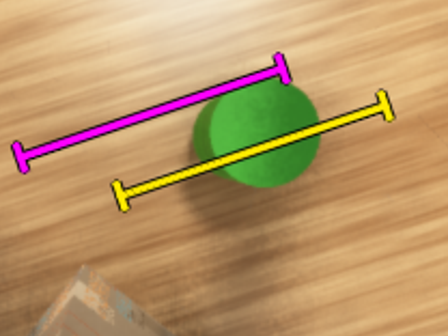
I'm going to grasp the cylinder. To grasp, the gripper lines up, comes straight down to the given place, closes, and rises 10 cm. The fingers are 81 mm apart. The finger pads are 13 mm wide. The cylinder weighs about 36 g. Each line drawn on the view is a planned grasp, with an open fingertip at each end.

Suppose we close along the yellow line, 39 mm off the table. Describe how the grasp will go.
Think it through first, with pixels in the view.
Open fingertips: [120, 195] and [385, 105]
Way in: clear.
The fingers overlap it by 19 mm from their tips.
Width at the pads: 29 mm
Once gripped, the pads press on it head-on.
Weight: about 36 g
Center of mass: [249, 134], 5 mm horizontally from the middle of where it's gripped
The pads can hold that.
Answer: It's held firmly, and lifts cleanly.
